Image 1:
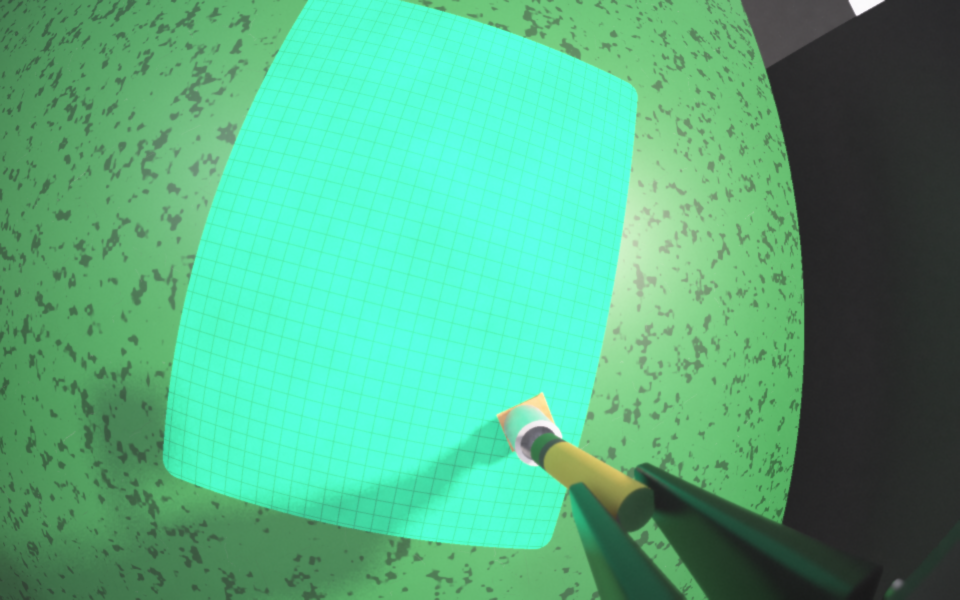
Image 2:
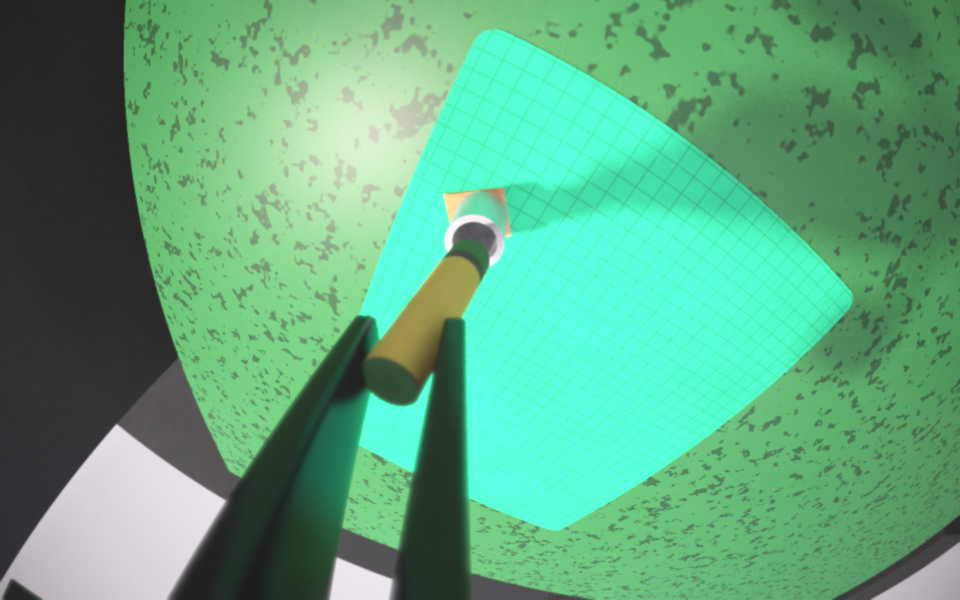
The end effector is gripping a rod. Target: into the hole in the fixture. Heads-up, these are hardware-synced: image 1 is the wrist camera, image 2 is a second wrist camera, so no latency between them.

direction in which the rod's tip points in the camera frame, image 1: [-0.27, 0.03, 0.96]
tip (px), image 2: (469, 259)
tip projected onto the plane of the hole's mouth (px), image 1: (539, 441)

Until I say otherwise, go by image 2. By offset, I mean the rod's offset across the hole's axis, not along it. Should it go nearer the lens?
Yes

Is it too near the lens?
No
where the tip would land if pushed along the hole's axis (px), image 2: (472, 245)

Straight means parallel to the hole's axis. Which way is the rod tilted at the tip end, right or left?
Right

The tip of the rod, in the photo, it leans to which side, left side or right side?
right
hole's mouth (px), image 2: (474, 242)
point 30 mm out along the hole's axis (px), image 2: (464, 280)
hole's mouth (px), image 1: (538, 443)
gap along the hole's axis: 12.0 mm
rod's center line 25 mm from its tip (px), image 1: (573, 468)
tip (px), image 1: (546, 449)
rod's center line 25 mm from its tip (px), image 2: (446, 293)

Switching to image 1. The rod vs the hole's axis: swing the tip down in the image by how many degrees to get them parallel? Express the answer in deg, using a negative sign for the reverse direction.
-1.8

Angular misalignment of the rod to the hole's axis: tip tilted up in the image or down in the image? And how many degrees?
down, 1.8°

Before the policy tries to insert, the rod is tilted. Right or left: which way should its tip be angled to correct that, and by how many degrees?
Right, 9.4 degrees

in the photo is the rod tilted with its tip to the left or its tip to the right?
left
